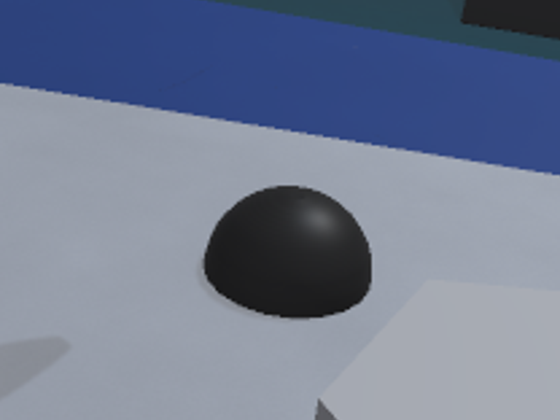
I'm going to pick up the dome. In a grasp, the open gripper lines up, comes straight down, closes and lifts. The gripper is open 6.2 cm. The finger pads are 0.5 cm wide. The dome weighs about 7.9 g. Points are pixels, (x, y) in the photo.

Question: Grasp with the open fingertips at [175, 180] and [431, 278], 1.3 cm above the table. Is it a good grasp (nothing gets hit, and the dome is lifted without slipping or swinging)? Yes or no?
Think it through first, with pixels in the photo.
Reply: Way in: clear.
The fingers overlap it by 0.5 cm from their tips.
They meet a corner or a slope.
That's too steep for friction to hold.
Answer: No
